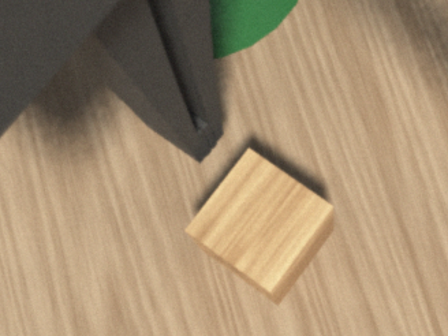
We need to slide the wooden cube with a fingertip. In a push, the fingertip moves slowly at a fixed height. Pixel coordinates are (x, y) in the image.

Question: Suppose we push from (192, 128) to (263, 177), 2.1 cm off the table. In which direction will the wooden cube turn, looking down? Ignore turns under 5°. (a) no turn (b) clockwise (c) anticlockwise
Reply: b

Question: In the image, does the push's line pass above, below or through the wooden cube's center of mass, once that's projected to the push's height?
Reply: Above it

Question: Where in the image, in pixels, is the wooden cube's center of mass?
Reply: (264, 230)

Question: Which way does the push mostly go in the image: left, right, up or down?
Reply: right
